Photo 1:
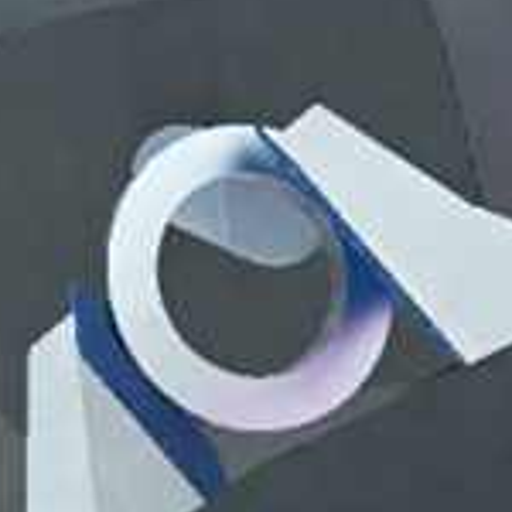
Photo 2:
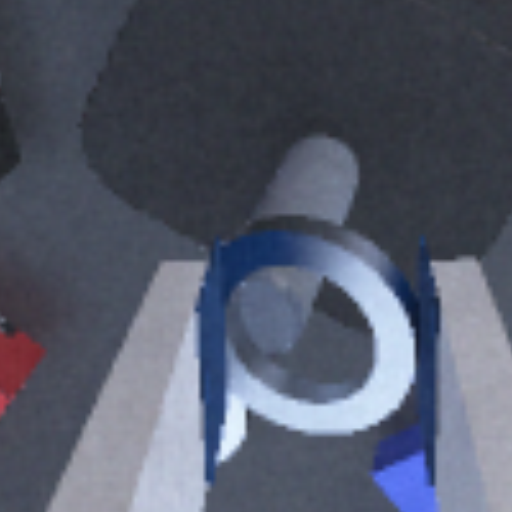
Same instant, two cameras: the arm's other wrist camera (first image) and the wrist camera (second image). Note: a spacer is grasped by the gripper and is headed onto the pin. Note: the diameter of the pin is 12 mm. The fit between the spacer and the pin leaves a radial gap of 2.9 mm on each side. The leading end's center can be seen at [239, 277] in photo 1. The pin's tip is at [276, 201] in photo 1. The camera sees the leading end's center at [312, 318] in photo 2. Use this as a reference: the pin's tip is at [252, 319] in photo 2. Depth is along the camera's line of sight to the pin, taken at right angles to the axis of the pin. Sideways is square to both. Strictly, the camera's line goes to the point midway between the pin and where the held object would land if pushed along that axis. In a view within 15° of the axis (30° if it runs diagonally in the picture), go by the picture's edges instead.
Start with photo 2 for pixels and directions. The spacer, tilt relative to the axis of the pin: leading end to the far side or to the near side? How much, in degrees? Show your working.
Leading end at [312, 318]
10 mm back along its center line: [279, 367]
If it were straight, that would be at [296, 361]
The difference has a component of 12.6 px to the far side
At about 8.06 px/mm, that's 12.6 / 8.06 = 1.6 mm
Its rear end leans asin(1.6 / 10) = 9° that way, so its leading end points to the near side
So: Near side, 9°
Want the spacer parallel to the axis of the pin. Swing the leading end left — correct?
Yes
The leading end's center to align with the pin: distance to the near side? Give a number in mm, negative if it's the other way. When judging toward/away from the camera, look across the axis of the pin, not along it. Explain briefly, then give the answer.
Photo 2: leading end at [312, 318], pin at [252, 319]
Photo 1: leading end at [239, 277], pin at [276, 201]
Let g be the gap along the axis, d the offset away from photo 2's camera, and s the offset to the right in photo 2
s ≈ 6.3 mm
In photo 2 it looks -2.9 mm out along the axis: 0.5 g + 0.86 d - 0.04 s = -2.9
In photo 1 it looks -1.7 mm out along the axis: 0.25 g - 0.55 d - 0.79 s = -1.7
Solving: g = 2.8 mm, d = -4.7 mm
So: -4.7
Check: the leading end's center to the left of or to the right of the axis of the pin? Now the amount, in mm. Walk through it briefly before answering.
Leading end at [312, 318], pin at [252, 319]
Gap along the axis ≈ 2.9 mm
Pushed straight on, it lands at [316, 307]
Its miss has a component of 54.8 px right
Scale that way ≈ 8.68 px/mm
Offset = 54.8 / 8.68 = 6.3 mm
So: Right, 6.3 mm
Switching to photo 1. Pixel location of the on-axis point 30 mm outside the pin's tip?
[375, 229]
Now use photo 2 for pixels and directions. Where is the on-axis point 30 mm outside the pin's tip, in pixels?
[185, 462]
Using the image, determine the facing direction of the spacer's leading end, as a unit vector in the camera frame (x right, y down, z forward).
[0.32, -0.36, 0.88]
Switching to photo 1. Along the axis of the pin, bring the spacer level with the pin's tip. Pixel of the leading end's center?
[232, 273]
